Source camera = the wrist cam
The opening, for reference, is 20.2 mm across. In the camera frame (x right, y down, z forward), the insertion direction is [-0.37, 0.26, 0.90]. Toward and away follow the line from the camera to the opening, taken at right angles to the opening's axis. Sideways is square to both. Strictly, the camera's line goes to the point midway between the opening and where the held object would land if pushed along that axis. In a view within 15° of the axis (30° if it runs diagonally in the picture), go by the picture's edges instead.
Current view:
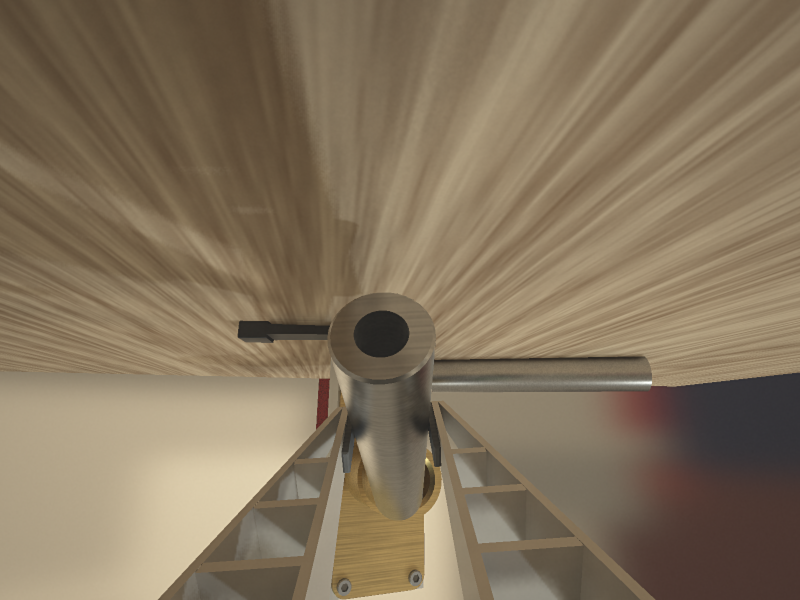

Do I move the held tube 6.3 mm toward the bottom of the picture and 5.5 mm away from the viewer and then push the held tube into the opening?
No. That move goes the wrong way. Tilt the held tube's tail end 12.5° toward the bottom of the picture and 27.8° away from the viewer, pivoting on its tip. Shift the held tube 6.3 mm toward the top of the picture and 5.5 mm away from the viewer. Then push it straight in.
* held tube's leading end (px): [398, 494]
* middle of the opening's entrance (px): [409, 480]
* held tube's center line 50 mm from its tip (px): [394, 454]
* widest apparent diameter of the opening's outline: 52 px
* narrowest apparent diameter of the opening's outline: 44 px
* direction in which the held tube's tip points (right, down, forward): [0.02, 0.60, 0.80]
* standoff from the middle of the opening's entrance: 5.7 mm
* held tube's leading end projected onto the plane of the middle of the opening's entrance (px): [393, 491]
